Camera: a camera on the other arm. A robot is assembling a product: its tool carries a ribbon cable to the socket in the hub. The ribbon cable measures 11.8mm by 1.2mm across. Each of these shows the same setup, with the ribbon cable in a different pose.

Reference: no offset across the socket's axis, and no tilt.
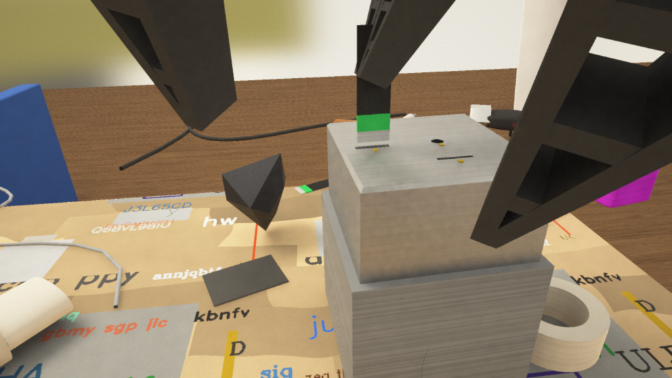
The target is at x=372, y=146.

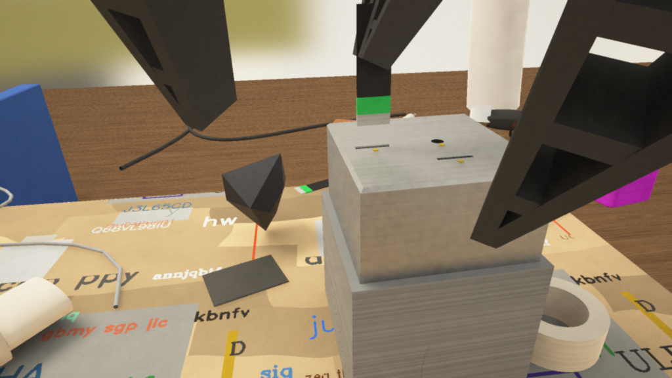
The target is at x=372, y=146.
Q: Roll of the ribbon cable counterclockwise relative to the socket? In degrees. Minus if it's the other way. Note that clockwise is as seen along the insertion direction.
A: 0
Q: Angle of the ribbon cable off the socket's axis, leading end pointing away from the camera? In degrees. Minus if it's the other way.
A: 0
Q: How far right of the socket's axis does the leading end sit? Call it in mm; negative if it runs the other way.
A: 0.0
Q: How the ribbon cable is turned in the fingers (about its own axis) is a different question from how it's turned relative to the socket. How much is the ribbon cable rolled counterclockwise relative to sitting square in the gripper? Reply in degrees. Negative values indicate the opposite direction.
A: -8
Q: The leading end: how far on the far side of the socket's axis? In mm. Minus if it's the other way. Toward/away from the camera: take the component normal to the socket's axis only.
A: 0.0
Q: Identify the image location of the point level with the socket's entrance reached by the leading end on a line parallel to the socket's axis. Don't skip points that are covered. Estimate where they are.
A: x=372, y=146
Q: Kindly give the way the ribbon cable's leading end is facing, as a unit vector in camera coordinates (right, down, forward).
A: [0.03, 0.90, 0.44]
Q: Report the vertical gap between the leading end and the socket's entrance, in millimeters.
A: 8.2

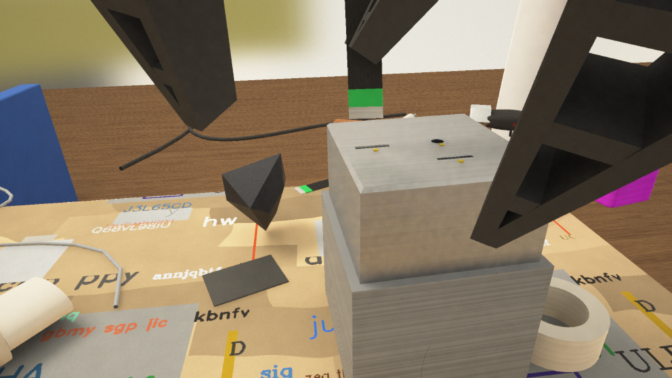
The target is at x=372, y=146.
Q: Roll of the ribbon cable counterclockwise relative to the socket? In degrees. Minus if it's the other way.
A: -23
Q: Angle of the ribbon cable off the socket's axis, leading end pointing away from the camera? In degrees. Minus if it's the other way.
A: -9
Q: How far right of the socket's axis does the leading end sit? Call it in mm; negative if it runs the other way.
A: -2.6
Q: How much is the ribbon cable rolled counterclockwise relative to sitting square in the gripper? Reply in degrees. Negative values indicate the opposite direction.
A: -23
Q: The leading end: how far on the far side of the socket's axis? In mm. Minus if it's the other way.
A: -0.6
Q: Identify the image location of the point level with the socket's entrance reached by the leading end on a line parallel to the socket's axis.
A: x=365, y=147
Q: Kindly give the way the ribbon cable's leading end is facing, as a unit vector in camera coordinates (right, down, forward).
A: [0.05, 0.96, 0.29]
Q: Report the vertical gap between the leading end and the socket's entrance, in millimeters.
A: 10.7

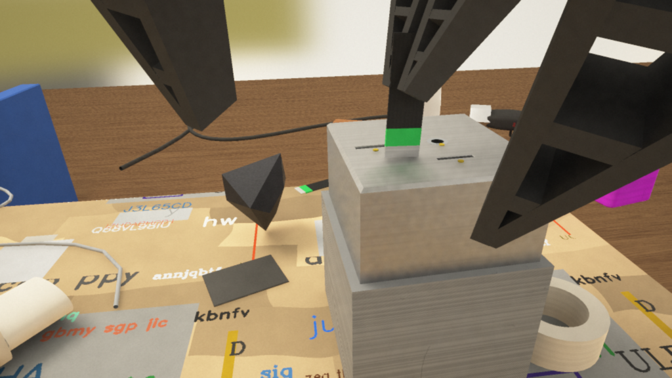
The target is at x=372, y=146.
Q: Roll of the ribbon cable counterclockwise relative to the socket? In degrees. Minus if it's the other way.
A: -1
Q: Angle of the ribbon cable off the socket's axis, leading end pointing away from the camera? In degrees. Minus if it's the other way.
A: -1
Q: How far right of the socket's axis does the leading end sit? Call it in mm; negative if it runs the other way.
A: 9.9
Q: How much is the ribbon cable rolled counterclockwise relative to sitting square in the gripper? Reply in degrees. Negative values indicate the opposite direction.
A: -21
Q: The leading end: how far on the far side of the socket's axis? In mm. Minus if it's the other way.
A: -10.3
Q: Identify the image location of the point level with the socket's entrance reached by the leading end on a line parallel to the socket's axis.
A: x=401, y=157
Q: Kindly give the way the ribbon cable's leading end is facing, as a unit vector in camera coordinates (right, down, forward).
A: [-0.02, 0.90, 0.43]
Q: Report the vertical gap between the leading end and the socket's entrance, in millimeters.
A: 0.4

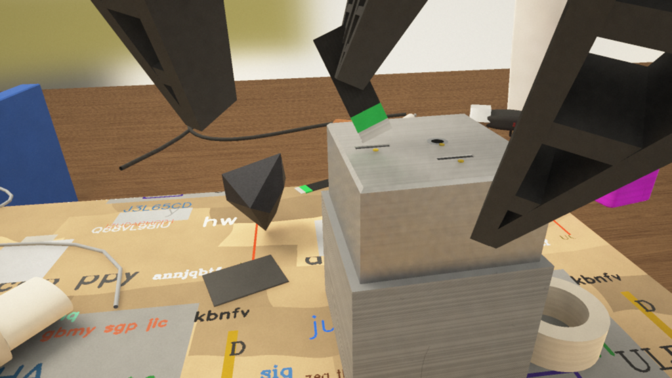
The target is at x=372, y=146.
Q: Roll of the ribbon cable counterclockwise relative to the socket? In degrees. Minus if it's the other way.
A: 0
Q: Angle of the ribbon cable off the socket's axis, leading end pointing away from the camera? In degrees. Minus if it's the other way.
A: -12
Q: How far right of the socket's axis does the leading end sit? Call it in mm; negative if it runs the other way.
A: 1.6
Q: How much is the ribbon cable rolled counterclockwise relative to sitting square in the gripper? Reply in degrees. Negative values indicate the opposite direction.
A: 4
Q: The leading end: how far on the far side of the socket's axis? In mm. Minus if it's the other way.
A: 0.5
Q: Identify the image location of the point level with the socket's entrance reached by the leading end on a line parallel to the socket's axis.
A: x=377, y=146
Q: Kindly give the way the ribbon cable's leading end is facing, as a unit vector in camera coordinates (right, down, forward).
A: [0.45, 0.88, 0.17]
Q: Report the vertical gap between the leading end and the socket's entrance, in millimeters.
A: 4.0

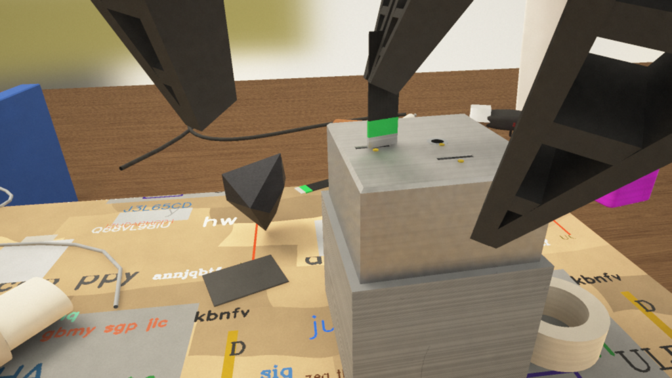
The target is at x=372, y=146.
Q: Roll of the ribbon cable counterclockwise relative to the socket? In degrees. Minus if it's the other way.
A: 14
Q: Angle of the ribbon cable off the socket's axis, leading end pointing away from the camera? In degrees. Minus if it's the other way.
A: 0
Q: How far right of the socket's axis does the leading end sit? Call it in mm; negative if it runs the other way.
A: 3.4
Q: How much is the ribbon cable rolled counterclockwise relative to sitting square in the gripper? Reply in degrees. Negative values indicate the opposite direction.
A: 14
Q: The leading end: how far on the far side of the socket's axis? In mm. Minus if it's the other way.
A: 0.8
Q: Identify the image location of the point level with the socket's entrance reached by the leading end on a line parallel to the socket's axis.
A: x=382, y=145
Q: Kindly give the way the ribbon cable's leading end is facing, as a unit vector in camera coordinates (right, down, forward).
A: [0.02, 0.90, 0.44]
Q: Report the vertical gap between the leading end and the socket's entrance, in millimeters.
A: 0.1

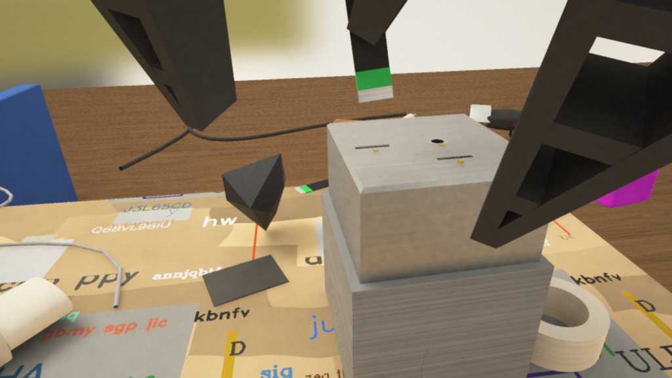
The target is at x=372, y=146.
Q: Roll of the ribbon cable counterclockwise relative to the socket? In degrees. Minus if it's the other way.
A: 1
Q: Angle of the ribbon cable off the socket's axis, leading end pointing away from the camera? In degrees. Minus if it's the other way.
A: -11
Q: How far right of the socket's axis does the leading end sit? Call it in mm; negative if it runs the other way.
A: 0.8
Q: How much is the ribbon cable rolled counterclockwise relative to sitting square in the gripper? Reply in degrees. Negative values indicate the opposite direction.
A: 28
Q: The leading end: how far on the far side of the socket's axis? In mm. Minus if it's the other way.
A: -2.3
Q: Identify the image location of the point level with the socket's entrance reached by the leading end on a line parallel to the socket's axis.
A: x=375, y=148
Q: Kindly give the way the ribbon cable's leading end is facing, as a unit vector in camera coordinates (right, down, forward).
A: [0.15, 0.96, 0.24]
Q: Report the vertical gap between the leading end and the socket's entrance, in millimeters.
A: 17.6

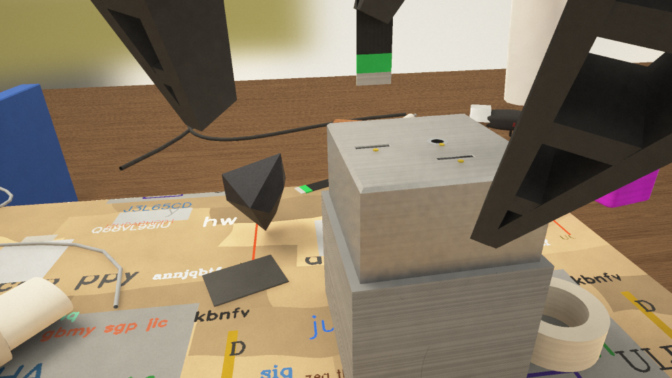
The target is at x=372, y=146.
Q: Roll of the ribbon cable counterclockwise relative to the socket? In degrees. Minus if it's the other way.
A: 0
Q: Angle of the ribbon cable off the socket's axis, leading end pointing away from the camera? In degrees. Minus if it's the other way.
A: 0
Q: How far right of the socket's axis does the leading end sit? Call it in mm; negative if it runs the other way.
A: -0.1
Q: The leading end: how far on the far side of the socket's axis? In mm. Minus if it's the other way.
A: -0.1
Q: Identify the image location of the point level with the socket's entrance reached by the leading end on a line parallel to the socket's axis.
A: x=372, y=146
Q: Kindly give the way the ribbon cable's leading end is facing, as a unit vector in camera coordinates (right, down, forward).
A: [0.02, 0.90, 0.44]
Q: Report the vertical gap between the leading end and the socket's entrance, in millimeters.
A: 22.4
